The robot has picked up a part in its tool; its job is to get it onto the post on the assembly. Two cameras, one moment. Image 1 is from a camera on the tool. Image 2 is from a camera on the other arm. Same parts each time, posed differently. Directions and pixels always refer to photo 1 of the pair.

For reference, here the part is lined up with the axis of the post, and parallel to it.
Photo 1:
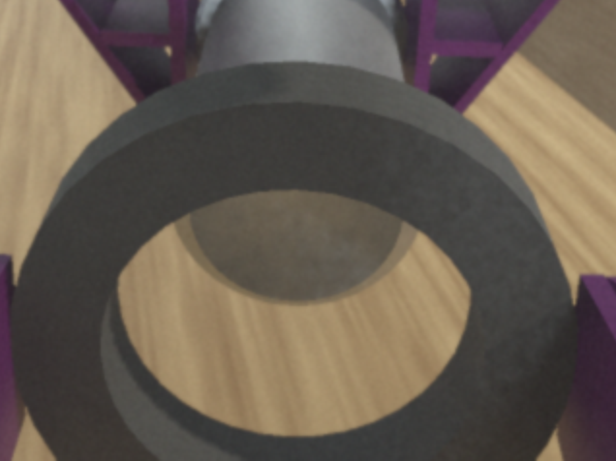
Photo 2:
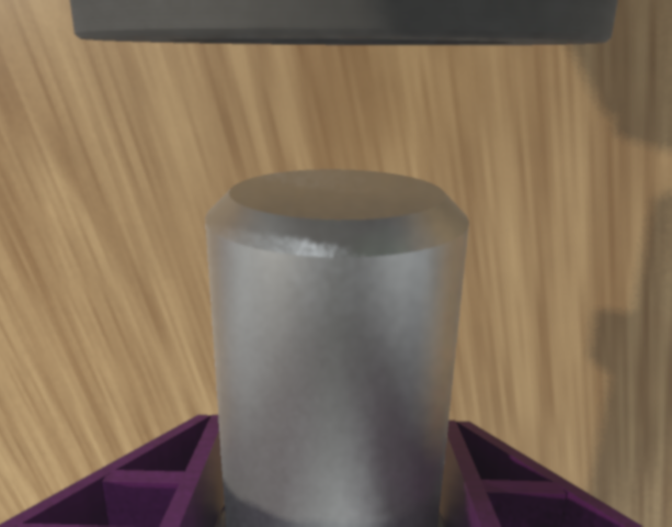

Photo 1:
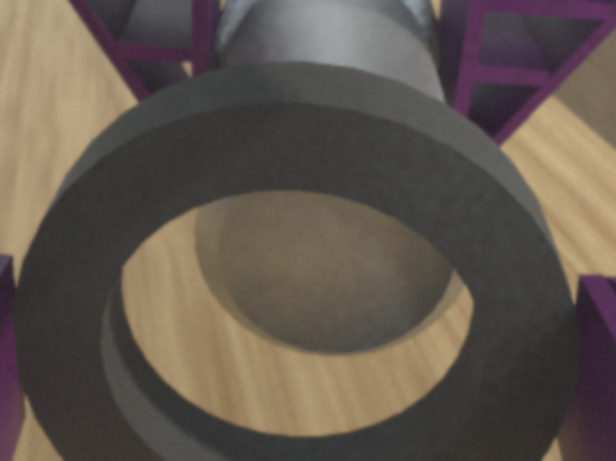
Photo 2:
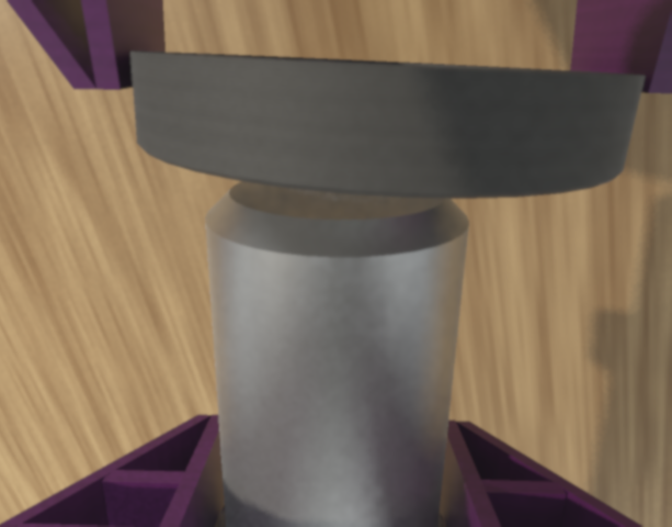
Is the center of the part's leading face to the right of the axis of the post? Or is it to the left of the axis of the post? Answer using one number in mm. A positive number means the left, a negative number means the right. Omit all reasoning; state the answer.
3.0
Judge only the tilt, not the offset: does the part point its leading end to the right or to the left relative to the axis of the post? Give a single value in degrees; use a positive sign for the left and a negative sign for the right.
-2.1
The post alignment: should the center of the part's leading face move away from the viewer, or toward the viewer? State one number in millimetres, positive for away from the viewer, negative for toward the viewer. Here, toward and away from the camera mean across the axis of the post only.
-1.0
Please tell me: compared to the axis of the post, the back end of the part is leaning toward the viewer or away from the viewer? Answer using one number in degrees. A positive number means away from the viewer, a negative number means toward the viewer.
0.1
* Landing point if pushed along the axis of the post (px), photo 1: (296, 267)
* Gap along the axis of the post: 3.6 mm

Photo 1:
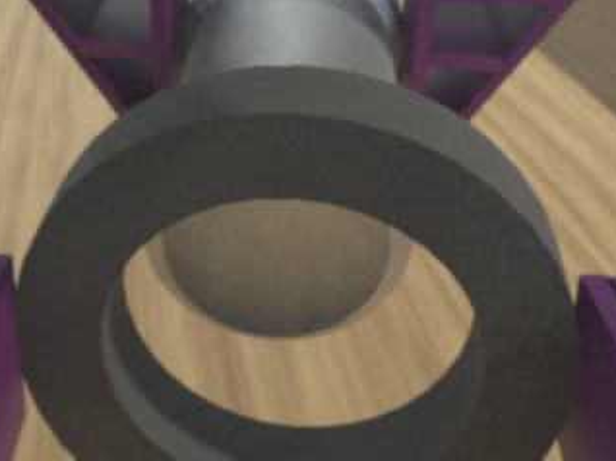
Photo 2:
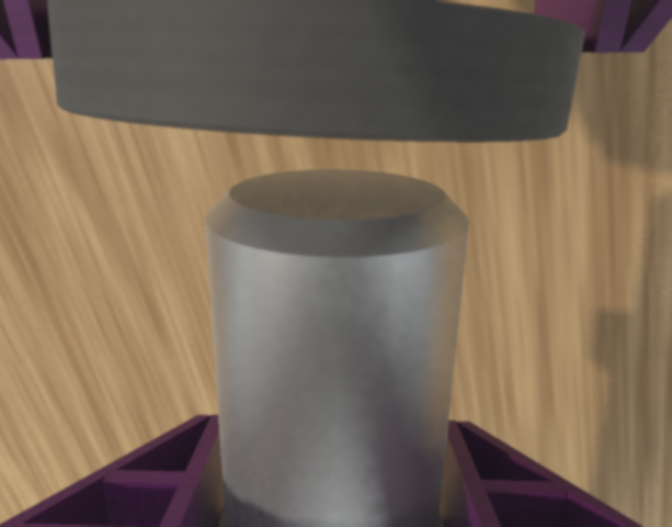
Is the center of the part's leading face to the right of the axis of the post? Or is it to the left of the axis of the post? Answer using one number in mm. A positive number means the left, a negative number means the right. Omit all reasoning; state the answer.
-1.9
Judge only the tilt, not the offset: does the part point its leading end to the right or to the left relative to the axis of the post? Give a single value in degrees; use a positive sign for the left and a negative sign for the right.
-2.4
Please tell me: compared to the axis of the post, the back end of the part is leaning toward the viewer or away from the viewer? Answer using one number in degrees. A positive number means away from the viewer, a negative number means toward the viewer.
2.7
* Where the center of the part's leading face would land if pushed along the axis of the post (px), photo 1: (299, 245)
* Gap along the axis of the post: 6.0 mm

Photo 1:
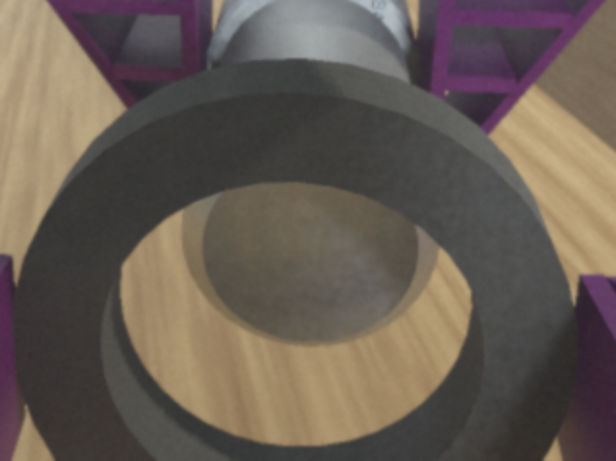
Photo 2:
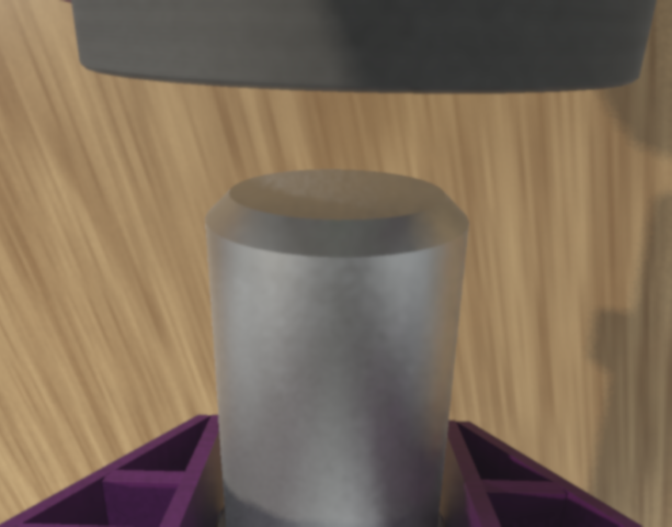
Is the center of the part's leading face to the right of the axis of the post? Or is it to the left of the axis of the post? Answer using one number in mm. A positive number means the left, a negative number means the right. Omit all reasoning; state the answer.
1.1
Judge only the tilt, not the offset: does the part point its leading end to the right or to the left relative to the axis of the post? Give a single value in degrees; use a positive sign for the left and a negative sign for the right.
-0.8
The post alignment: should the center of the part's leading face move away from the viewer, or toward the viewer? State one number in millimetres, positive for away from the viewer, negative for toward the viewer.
2.2
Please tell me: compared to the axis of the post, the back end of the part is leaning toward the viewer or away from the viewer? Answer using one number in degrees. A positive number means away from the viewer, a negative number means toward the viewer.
-2.1
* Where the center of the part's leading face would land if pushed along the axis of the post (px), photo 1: (297, 227)
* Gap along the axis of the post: 9.7 mm
